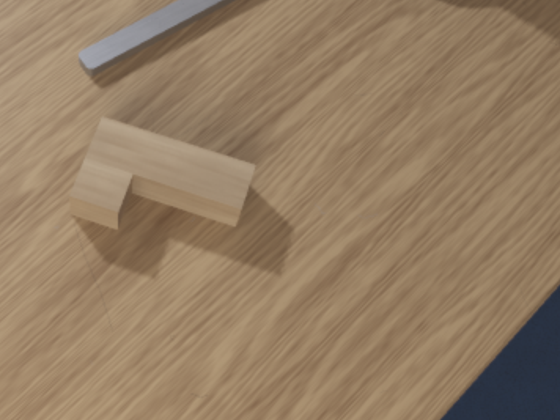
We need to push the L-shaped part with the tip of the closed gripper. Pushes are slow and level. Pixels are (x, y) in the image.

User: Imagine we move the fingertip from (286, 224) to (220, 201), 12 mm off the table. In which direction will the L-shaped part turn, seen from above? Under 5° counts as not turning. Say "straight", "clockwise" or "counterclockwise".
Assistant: straight
